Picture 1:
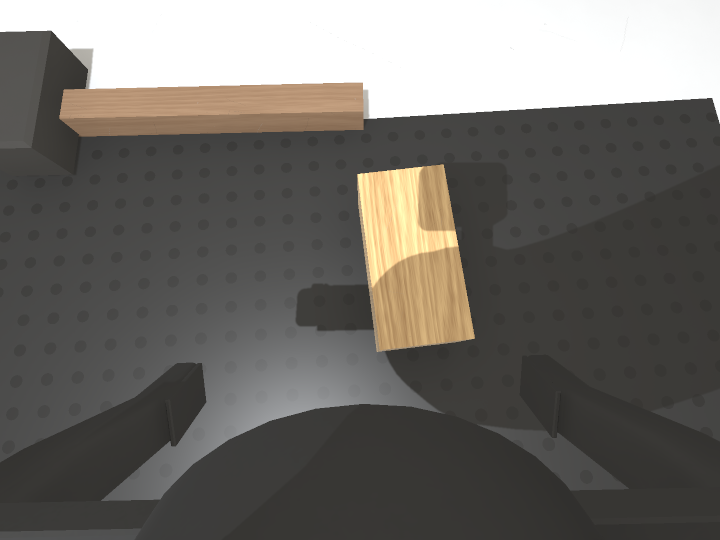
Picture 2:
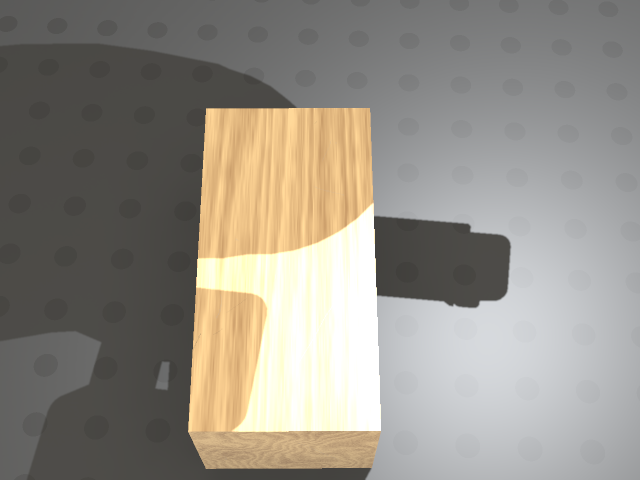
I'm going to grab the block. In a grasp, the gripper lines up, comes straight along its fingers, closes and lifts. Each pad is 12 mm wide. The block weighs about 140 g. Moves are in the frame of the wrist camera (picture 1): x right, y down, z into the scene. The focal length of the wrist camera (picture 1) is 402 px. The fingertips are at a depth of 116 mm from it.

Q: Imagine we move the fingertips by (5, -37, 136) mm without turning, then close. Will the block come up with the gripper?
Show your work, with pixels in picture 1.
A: Open fingertips: (296, 262) and (442, 258)
Their height above the table: 15 mm
Way in: a finger hits the block at (464, 282).
Answer: No

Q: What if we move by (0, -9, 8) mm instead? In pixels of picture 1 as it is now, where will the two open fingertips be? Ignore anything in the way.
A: (215, 344) and (509, 338)
